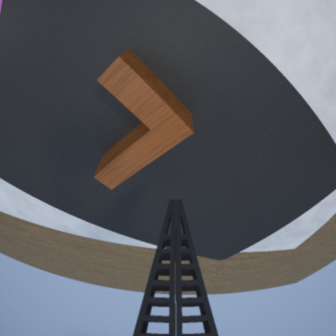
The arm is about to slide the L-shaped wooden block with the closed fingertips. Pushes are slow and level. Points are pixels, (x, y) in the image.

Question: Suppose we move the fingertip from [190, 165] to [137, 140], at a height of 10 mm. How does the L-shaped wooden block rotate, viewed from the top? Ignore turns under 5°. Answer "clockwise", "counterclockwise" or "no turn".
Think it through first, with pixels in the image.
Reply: In the image, it goes mostly left.
The center of mass is at [139, 128].
The push's line passes below the center of mass.
Pushing left, below the center of mass, turns it clockwise.
Answer: clockwise
